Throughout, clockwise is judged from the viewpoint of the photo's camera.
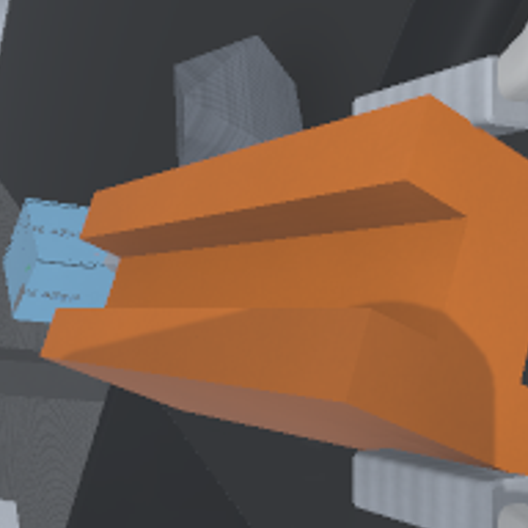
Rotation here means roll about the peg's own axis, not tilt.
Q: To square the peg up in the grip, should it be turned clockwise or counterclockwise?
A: Counterclockwise
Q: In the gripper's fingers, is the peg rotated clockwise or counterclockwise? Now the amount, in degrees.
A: Clockwise, 20°
